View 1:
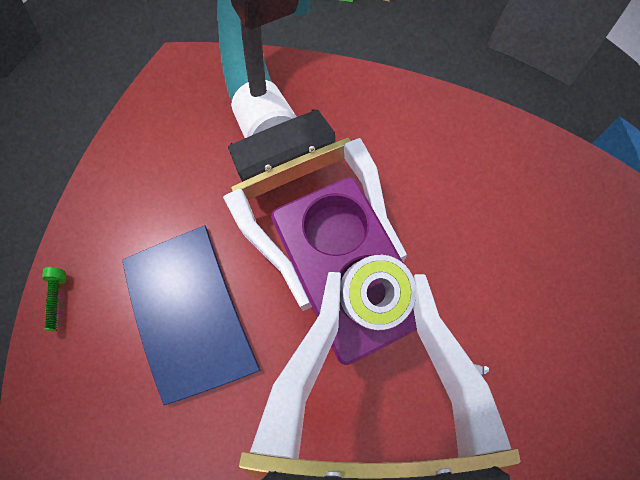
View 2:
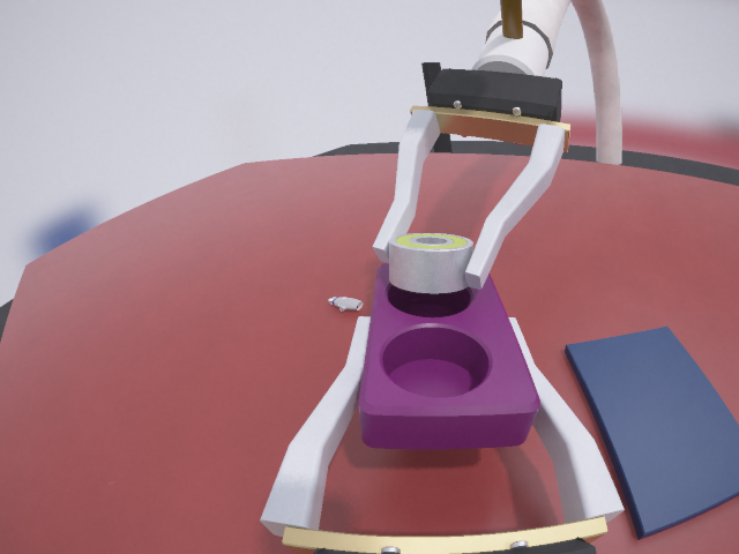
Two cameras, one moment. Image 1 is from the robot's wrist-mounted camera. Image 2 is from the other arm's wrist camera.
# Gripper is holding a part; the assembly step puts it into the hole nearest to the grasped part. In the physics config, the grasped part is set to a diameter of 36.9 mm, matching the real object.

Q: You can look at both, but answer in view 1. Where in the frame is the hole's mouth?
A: [370, 289]
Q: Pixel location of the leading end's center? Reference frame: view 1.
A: [373, 292]
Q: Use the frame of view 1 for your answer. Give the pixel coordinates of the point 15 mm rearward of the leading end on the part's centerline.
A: [379, 292]
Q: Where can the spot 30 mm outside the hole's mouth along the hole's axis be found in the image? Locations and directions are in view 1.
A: [377, 278]
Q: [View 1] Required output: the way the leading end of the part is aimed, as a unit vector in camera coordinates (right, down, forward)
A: [-0.05, 0.16, 0.99]
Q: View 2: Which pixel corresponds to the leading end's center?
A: [430, 279]
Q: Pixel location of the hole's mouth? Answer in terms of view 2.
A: [429, 292]
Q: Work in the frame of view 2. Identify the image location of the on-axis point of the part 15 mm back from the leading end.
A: [431, 246]
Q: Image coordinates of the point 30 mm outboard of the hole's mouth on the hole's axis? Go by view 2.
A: [432, 229]
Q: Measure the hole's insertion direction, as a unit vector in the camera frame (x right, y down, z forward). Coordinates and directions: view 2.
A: [0.03, 0.88, 0.47]
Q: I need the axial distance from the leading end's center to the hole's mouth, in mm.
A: 5 mm
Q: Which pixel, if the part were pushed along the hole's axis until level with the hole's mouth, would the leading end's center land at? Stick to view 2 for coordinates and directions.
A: [429, 289]
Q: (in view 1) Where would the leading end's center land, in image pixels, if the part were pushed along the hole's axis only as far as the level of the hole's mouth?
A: [371, 293]
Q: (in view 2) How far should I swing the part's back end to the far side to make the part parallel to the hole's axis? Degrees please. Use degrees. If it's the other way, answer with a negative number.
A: -10
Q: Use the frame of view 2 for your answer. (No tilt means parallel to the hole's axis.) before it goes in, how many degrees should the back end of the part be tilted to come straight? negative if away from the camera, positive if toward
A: +10°
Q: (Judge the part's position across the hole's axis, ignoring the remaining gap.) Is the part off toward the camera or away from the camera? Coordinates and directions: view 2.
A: away from the camera
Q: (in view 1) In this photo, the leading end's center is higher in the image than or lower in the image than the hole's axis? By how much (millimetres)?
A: lower, 2 mm
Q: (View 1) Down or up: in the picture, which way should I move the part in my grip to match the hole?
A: up
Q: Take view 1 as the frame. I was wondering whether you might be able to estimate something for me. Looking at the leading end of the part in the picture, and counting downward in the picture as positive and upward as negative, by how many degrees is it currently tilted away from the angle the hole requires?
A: -9°
